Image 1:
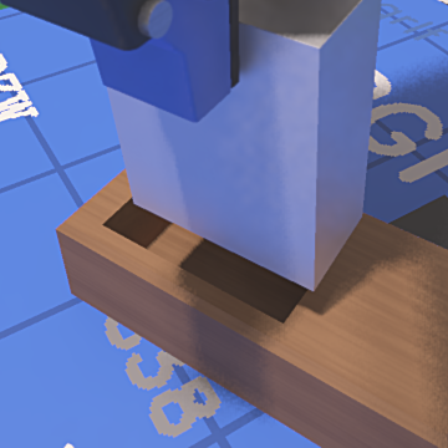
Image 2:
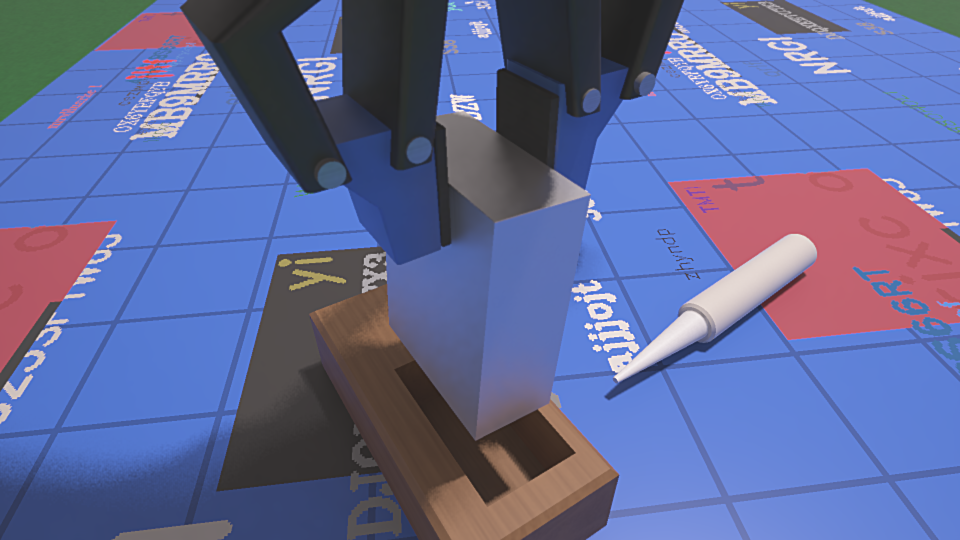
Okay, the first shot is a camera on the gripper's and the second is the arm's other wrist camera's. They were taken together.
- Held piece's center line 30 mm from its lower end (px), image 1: [238, 108]
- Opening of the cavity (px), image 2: [478, 408]
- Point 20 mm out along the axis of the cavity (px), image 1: [218, 170]

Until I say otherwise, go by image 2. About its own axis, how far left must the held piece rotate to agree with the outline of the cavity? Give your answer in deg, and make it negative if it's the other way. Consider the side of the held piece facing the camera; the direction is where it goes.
1
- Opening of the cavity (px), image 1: [220, 233]
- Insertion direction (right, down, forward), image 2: [0.00, 0.79, 0.62]
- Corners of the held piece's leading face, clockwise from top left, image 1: [190, 143], [362, 216], [313, 291], [133, 203]

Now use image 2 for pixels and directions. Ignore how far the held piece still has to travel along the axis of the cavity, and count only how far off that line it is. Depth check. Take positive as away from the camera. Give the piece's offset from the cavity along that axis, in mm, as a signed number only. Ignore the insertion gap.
+6.2

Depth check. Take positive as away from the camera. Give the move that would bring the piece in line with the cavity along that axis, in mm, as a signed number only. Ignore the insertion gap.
-6.2
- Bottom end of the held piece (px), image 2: [464, 361]
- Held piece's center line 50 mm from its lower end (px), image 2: [474, 198]
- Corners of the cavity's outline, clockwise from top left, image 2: [394, 369], [472, 334], [576, 453], [487, 507]
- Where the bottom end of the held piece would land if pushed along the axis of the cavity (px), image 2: [465, 390]
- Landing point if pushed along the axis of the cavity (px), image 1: [245, 245]
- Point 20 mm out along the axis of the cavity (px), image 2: [477, 357]

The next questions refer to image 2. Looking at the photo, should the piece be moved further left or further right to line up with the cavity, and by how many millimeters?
Further right, 3.6 mm

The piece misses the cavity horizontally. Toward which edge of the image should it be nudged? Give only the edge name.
right
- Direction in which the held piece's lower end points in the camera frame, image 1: [0.05, 0.75, 0.66]

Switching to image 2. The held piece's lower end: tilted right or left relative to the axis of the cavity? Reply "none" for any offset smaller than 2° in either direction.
Left
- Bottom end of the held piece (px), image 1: [245, 210]

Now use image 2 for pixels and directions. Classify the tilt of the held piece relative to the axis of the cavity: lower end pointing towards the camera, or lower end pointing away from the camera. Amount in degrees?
Towards, 2°
